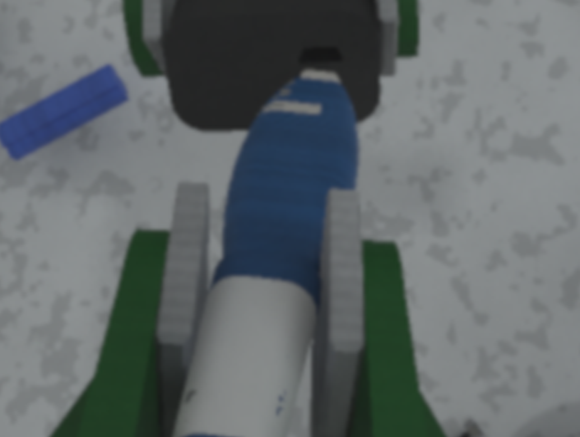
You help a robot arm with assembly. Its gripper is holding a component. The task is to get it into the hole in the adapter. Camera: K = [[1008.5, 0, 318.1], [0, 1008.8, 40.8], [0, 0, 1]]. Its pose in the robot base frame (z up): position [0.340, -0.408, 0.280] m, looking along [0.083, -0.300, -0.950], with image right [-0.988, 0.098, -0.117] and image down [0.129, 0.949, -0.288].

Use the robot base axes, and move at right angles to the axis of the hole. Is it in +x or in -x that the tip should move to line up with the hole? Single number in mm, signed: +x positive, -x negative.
0.0
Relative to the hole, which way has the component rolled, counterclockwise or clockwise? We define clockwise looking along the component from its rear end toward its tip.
clockwise
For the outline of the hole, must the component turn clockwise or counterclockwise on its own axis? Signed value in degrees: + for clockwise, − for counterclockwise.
-7.6
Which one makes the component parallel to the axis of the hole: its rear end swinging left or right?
right
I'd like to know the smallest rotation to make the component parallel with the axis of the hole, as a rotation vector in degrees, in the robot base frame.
[-11, -2, 2]
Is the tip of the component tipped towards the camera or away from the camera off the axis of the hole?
away
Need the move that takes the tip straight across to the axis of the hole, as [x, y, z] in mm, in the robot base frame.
[0.0, 0.0, 0.0]
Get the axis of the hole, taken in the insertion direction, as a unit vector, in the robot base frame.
[0.00, -0.72, -0.70]
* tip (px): (319, 78)
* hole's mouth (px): (320, 54)
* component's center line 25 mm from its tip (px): (297, 165)
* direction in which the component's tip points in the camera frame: [0.09, -0.31, 0.95]
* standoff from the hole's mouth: 5.8 mm
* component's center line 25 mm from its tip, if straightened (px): (317, 204)
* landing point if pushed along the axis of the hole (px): (320, 55)
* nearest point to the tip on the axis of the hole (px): (320, 78)
